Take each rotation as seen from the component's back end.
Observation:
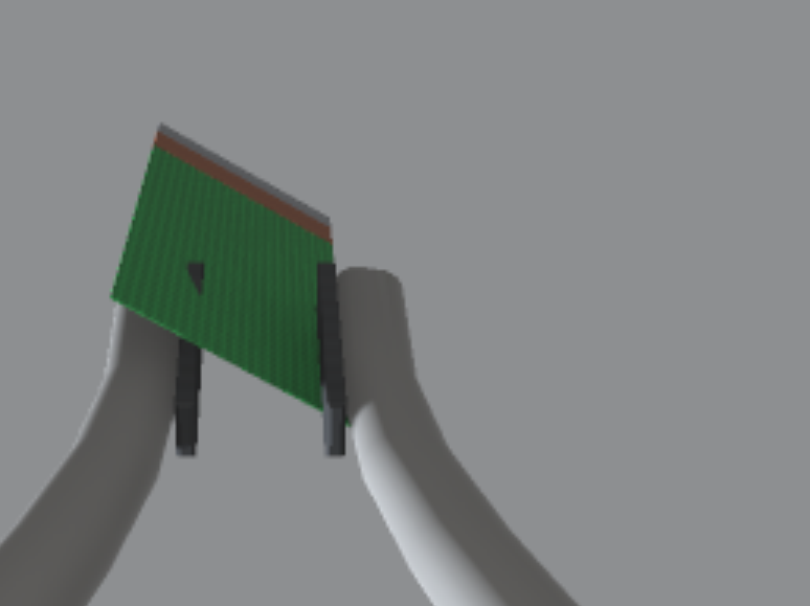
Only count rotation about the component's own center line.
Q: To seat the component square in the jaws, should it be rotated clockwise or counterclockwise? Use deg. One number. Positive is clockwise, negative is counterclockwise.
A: -31
